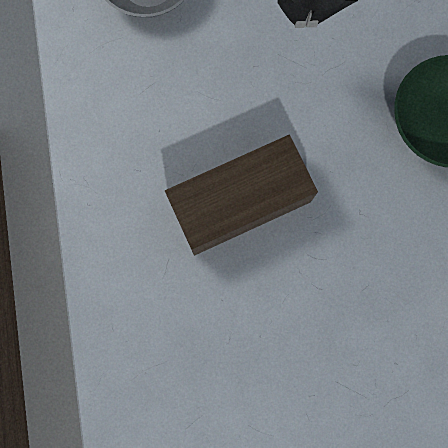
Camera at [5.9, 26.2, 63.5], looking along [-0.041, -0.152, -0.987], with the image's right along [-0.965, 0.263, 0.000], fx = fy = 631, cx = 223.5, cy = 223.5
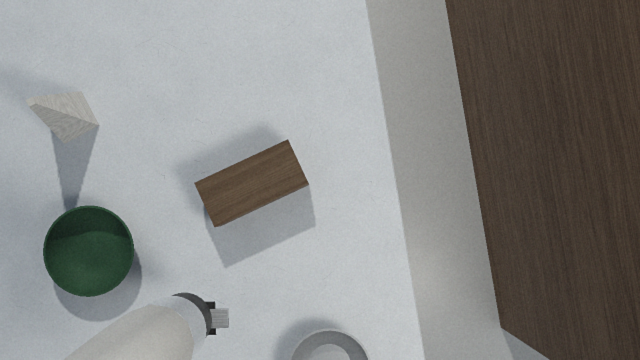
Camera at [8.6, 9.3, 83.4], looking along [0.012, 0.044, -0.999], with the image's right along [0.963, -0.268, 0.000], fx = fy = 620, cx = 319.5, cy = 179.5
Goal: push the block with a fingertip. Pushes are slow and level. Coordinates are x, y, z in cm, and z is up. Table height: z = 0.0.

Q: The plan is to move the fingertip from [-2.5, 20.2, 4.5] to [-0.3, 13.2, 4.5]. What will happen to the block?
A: It slides, and turns counterclockwise by about 30° (seen from above).
